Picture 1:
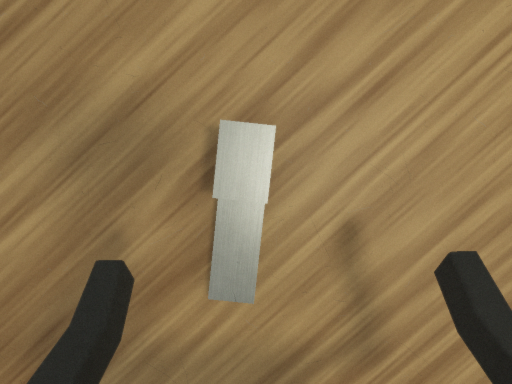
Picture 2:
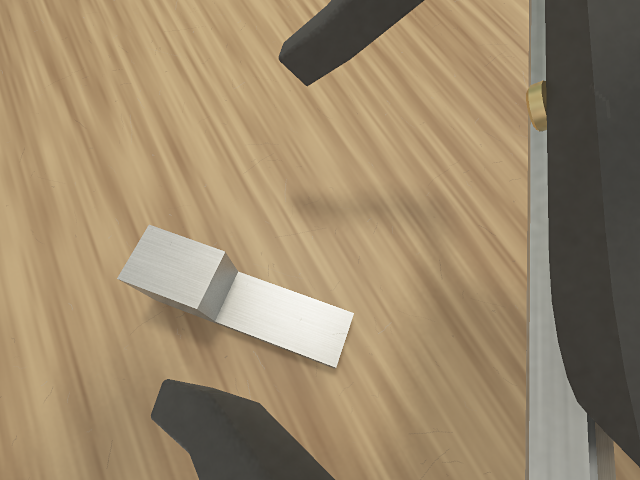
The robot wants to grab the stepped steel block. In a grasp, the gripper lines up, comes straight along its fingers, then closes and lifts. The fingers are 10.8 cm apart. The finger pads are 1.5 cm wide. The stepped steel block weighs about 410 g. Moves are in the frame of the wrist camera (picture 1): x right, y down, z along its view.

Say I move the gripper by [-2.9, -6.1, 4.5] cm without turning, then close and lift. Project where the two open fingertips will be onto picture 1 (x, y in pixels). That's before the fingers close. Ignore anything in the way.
[103, 120] and [330, 115]

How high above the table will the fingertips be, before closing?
3.2 cm

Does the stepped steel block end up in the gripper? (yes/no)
yes

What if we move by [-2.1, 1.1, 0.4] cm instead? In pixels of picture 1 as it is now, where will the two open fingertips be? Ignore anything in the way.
[74, 300] and [375, 292]

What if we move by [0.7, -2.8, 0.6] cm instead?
[154, 190] and [450, 183]

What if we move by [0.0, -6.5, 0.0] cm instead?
[129, 83] and [440, 75]

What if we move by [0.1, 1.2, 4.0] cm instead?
[163, 278] and [397, 272]
